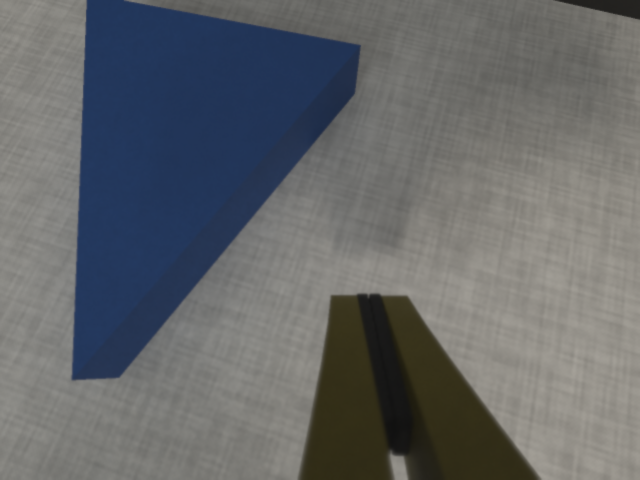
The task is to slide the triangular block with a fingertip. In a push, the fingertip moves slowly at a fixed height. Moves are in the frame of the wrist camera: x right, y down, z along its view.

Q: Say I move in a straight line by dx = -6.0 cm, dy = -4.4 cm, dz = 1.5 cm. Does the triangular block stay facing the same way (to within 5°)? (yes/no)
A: no

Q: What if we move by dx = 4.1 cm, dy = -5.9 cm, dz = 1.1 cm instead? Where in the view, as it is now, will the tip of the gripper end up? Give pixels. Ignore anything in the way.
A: (528, 60)

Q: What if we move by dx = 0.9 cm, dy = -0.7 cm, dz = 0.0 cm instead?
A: (408, 276)
